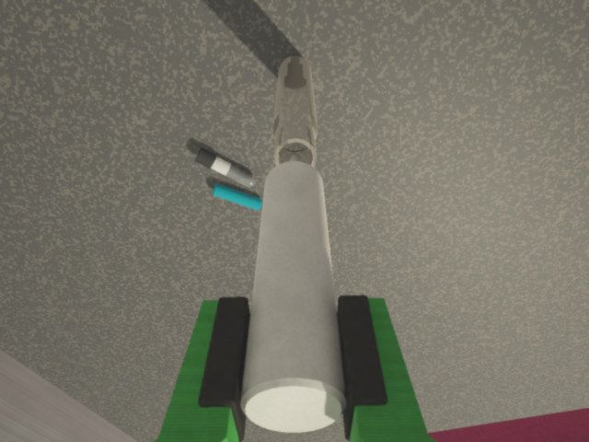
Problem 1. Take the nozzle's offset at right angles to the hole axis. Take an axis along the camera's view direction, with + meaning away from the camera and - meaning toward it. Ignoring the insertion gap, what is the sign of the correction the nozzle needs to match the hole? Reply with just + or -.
+
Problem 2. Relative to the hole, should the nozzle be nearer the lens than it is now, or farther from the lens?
Farther
